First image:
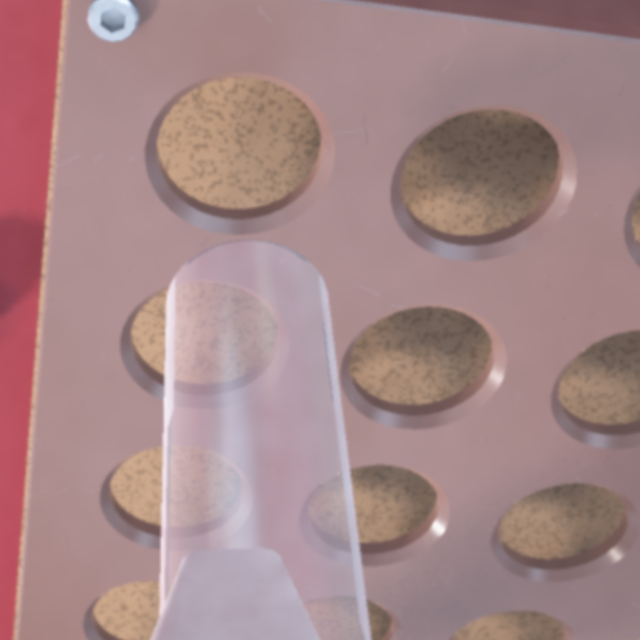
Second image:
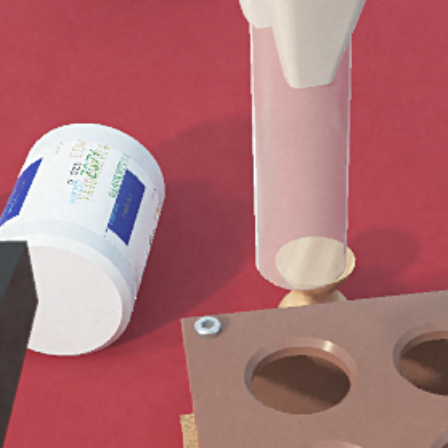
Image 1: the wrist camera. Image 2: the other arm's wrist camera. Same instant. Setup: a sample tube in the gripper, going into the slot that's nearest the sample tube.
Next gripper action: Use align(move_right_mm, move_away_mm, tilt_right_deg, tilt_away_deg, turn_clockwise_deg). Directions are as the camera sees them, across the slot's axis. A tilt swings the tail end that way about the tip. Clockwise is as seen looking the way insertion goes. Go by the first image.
align(0.0, -0.1, 0, 0, 0)
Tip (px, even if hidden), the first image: [247, 299]
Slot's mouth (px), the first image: [240, 157]
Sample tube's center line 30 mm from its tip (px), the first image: [257, 497]
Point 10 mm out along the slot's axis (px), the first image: [242, 201]
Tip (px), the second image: [301, 265]
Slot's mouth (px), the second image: [301, 374]
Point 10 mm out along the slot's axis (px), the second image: [301, 338]
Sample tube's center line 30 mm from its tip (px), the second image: [301, 136]
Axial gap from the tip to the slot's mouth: 29.2 mm
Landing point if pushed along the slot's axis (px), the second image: [301, 374]
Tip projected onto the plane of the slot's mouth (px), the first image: [239, 157]
